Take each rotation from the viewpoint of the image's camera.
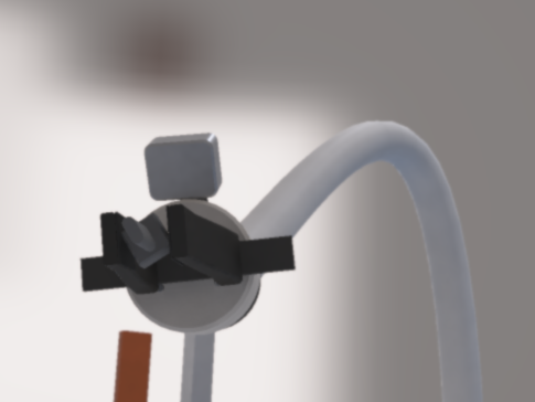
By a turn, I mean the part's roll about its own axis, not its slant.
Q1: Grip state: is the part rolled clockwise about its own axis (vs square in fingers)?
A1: No
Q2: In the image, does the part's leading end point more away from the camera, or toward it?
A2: Toward
